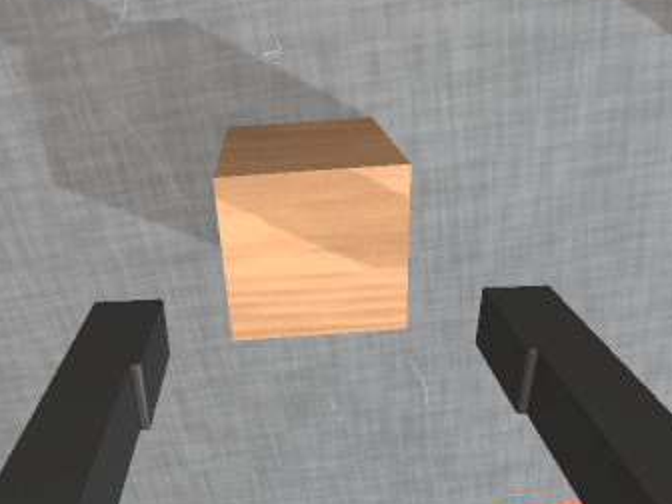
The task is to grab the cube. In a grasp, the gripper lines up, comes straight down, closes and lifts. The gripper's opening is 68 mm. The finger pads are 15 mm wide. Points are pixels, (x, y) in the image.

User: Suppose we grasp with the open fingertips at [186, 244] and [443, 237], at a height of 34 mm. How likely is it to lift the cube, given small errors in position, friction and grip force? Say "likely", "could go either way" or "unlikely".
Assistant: likely
